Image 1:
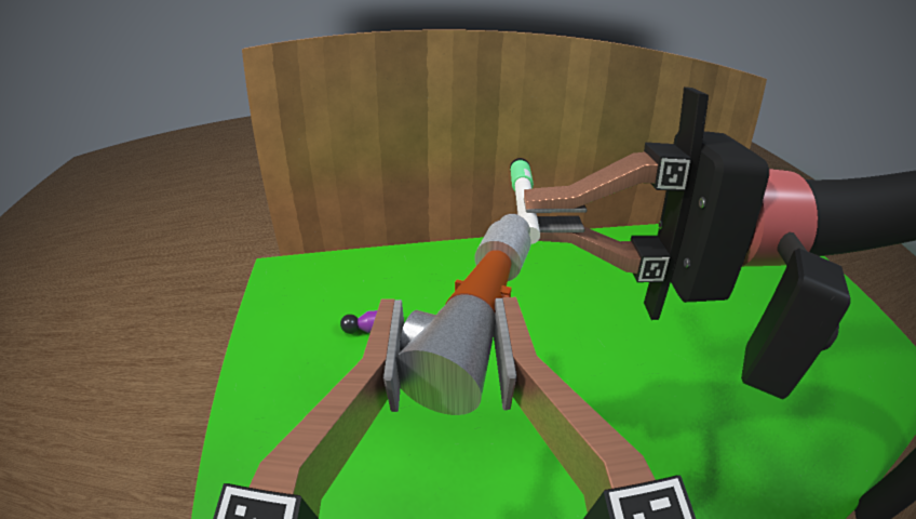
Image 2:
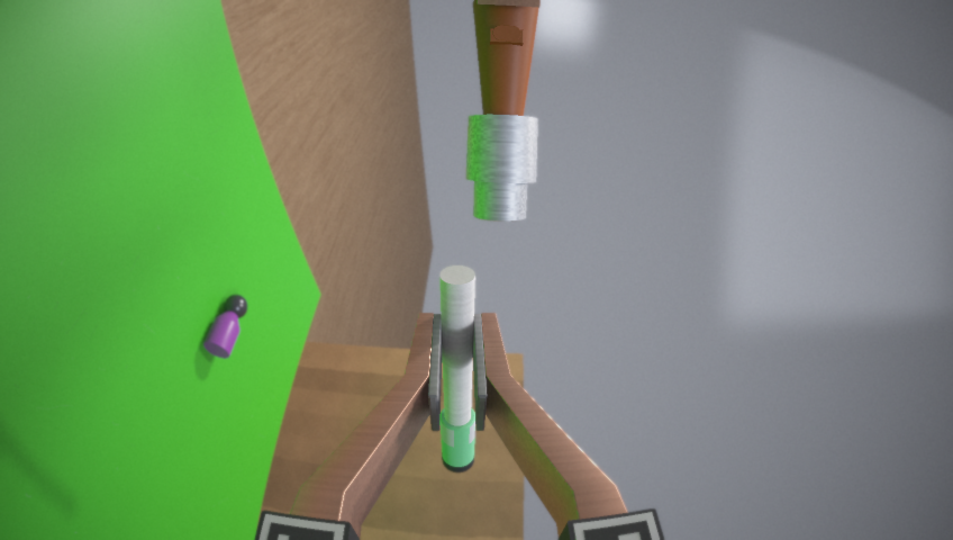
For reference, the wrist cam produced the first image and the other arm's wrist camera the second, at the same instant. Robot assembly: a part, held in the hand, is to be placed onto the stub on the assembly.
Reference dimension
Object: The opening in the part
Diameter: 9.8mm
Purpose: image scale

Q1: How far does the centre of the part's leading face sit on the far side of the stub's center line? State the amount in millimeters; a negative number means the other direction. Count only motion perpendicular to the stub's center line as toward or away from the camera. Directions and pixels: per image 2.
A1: +8
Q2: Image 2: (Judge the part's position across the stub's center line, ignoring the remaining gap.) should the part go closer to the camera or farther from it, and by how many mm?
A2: closer to the camera, 8 mm
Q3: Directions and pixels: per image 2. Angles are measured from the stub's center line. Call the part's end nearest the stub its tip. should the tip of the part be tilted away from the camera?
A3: yes
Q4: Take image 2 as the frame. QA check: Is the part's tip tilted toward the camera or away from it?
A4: The tip is tilted 15° toward the camera.
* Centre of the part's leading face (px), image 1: [514, 228]
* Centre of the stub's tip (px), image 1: [530, 235]
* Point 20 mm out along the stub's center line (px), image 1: [533, 260]
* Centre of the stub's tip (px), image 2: [457, 274]
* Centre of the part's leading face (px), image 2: [499, 217]
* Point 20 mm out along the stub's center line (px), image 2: [458, 202]
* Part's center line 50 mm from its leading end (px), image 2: [505, 25]
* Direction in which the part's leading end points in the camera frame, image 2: [-0.03, 0.96, 0.29]
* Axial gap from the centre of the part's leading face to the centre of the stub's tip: 13 mm
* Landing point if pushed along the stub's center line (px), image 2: [496, 259]
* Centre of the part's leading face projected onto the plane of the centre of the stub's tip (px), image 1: [513, 214]
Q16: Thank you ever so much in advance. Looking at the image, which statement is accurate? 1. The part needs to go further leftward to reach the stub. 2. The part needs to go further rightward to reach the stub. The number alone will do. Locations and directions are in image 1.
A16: 2
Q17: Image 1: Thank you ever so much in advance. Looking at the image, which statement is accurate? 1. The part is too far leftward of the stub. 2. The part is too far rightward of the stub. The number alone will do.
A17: 1
